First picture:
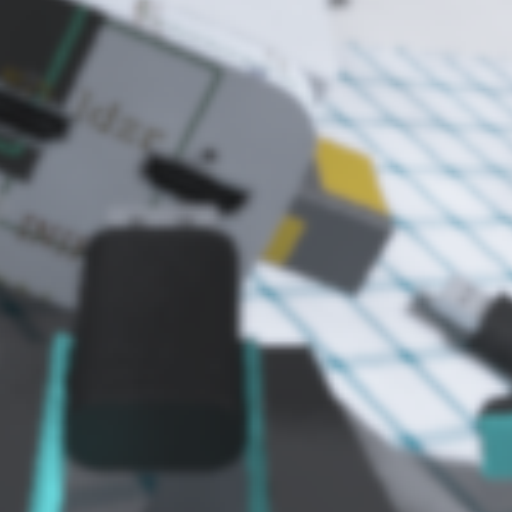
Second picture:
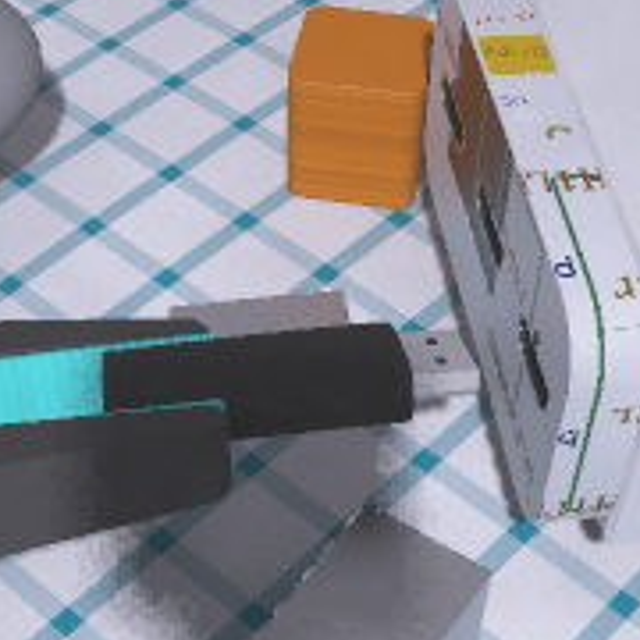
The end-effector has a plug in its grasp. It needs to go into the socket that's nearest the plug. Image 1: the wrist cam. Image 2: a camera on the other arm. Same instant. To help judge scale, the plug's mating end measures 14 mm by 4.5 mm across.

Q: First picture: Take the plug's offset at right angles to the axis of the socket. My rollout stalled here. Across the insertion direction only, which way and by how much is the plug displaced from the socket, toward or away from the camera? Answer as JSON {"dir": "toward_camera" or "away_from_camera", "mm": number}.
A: {"dir": "away_from_camera", "mm": 0.9}

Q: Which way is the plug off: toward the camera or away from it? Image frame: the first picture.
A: Away from the camera, 0.9 mm.

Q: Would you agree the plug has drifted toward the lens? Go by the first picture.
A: No

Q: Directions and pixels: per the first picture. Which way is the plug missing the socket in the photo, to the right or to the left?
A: It's missing it to the left.

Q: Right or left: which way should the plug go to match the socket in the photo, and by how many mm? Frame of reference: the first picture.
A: Right, 4.0 mm

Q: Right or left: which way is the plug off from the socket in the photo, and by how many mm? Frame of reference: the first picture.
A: Left, 4.0 mm

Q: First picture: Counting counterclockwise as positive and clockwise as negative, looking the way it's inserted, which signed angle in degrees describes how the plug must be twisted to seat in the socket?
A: -25°
